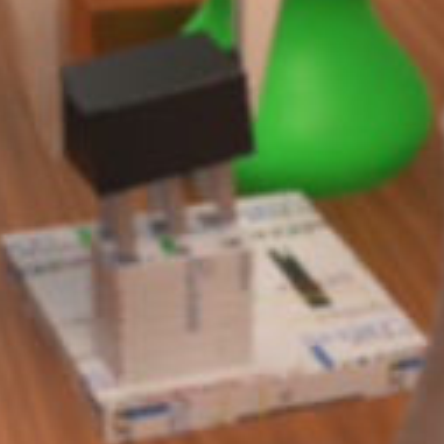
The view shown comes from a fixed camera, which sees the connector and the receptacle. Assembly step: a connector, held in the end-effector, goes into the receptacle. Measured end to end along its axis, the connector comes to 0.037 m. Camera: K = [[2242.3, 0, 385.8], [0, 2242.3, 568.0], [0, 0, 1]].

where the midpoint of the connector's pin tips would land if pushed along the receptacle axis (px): x=168, y=237
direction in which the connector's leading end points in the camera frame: [0.07, 0.78, 0.62]
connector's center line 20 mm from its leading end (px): x=156, y=142
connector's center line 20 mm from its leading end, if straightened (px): x=167, y=139
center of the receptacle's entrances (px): x=170, y=237
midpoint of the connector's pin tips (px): x=168, y=221
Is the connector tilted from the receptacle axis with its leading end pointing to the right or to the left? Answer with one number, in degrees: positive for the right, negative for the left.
7
